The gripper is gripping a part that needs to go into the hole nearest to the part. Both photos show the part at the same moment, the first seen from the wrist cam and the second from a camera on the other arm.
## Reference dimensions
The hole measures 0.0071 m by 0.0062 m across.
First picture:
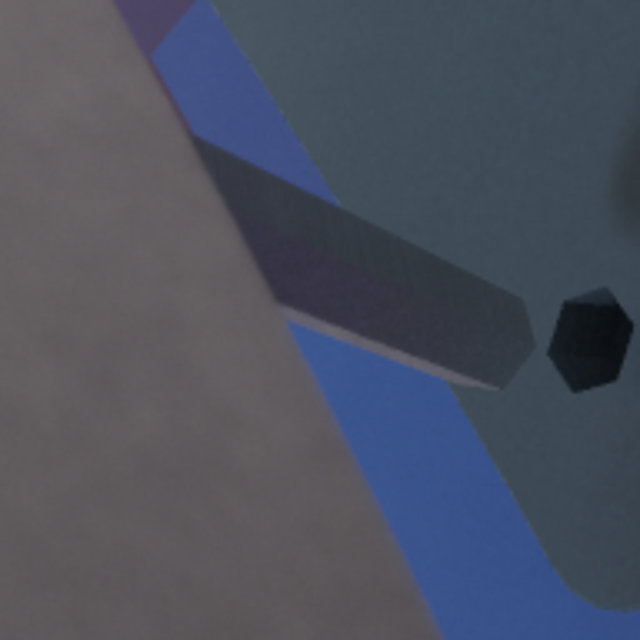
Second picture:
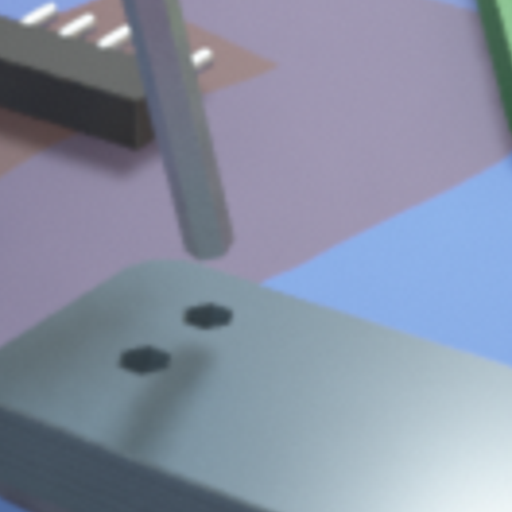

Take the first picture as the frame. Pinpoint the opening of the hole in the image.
(590,340)

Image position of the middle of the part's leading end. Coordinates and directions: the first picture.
(493,343)

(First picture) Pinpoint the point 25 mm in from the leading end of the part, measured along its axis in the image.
(263,243)

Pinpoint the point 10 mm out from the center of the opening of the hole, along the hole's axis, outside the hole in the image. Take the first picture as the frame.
(496,332)

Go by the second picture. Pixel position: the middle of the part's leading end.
(210,248)

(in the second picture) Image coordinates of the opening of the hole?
(207,316)

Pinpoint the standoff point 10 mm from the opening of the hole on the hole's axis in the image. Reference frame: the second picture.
(205,245)

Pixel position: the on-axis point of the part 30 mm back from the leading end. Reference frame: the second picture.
(160,41)

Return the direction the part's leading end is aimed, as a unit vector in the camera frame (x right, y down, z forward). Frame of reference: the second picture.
[0.19, 0.74, 0.65]

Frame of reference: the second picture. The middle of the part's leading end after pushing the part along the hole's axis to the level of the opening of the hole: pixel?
(212,313)

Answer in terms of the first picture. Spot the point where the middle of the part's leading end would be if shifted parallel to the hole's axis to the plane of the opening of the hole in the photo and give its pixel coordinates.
(580,350)

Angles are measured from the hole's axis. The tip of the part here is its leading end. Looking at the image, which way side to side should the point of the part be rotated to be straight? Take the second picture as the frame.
Left

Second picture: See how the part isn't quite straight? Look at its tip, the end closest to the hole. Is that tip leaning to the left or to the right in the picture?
Right

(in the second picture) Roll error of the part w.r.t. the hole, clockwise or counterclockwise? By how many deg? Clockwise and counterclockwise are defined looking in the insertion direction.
Clockwise, 18 deg

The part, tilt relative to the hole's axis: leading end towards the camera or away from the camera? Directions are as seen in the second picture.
Away

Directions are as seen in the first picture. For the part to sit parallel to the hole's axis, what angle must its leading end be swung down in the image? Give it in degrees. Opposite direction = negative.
-8
